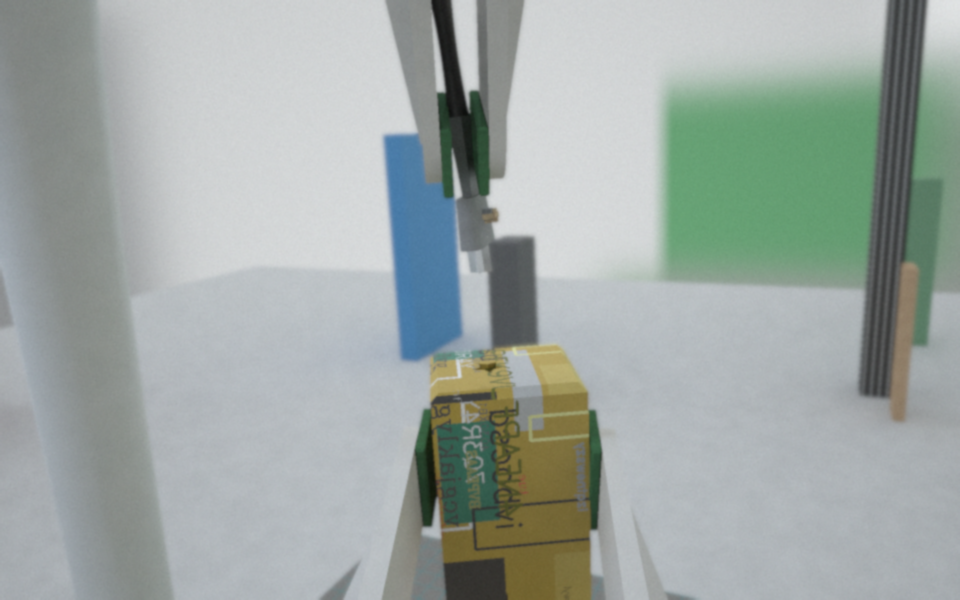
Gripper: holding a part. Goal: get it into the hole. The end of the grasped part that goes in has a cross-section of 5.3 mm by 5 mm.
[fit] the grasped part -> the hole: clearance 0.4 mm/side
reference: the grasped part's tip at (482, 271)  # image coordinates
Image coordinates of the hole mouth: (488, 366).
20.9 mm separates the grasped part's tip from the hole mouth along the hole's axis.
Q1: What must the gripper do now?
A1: Swing the part's tail end 5° to the right, pivoting on its tip. Roll it 21° anticlockwise, as seen from its tail end. Shift the part 6 mm toward the viewer. Then guide it straight in.

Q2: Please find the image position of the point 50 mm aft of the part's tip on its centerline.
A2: (446, 38)

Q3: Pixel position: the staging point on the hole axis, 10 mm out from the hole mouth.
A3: (485, 324)

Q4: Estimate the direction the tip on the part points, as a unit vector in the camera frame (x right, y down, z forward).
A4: [0.15, 0.95, 0.26]

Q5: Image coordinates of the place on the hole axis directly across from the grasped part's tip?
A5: (483, 276)

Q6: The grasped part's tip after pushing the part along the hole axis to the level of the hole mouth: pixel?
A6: (487, 358)
